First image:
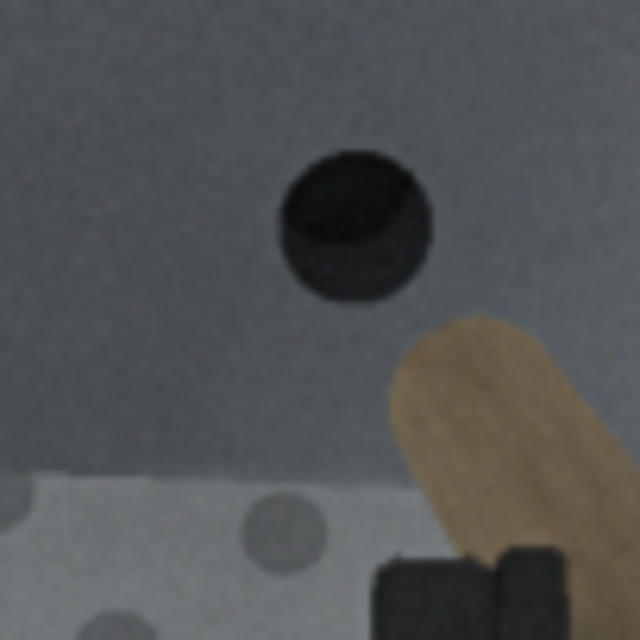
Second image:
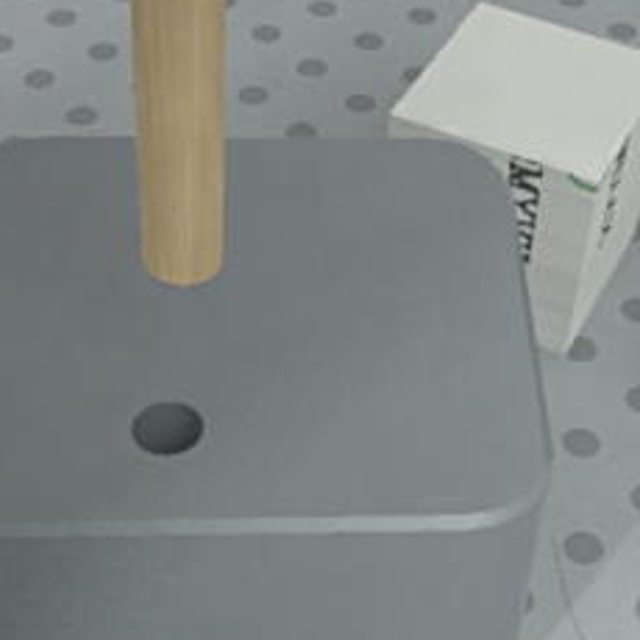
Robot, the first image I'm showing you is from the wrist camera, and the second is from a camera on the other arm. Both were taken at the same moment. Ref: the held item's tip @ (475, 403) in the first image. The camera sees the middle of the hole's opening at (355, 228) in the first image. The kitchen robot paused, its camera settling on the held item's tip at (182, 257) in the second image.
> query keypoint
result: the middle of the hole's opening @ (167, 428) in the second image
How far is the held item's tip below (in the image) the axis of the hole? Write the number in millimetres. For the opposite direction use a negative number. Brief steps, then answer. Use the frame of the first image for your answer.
Tip at (475, 403), hole at (355, 228)
Gap along the axis ≈ 28.4 mm
Pushed straight in, it lands at (429, 276)
Its miss has a component of 47.9 px toward the bottom of the picture
Scale that way ≈ 18.18 px/mm
Offset = 47.9 / 18.18 = 2.6 mm
Answer: 2.6
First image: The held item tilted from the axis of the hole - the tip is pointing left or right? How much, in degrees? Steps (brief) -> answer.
Tip at (475, 403)
30 mm back along its center line: (602, 601)
If it were straight, that would be at (547, 606)
The difference has a component of 55.4 px right
At about 27.41 px/mm, that's 55.4 / 27.41 = 2.0 mm
Its tail end leans asin(2.0 / 30) = 4° that way, so its tip points left
Answer: 4° left
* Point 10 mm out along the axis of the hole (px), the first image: (365, 265)
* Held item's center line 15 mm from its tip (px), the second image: (180, 132)
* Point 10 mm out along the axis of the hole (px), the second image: (159, 368)
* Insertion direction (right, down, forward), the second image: [-0.05, 0.60, 0.80]
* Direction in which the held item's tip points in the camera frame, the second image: [-0.11, 0.60, 0.79]
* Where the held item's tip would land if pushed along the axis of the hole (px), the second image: (203, 443)
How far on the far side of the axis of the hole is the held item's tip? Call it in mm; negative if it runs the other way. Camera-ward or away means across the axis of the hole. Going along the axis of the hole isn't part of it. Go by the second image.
-3.0
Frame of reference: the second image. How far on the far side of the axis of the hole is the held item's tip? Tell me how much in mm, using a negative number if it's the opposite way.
-3.0
